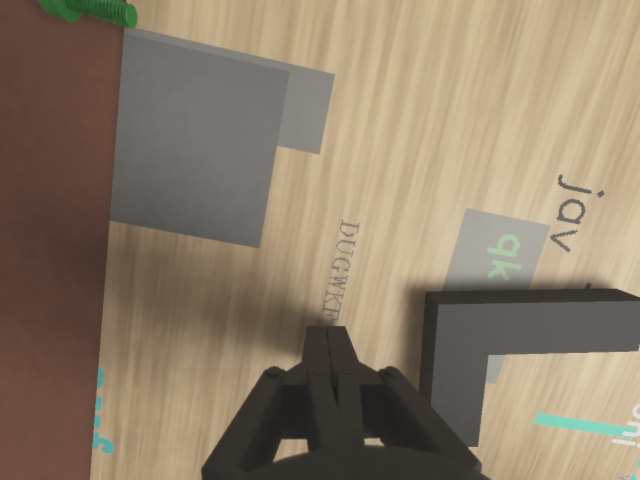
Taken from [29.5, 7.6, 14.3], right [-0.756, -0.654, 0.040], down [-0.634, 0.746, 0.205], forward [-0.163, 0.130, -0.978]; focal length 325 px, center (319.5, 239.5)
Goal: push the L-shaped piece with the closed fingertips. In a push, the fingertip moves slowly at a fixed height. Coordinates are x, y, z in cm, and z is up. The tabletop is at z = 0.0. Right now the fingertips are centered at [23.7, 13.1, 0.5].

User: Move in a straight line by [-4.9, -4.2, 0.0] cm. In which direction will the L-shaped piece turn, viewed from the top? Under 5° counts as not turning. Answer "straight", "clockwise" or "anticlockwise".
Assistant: straight
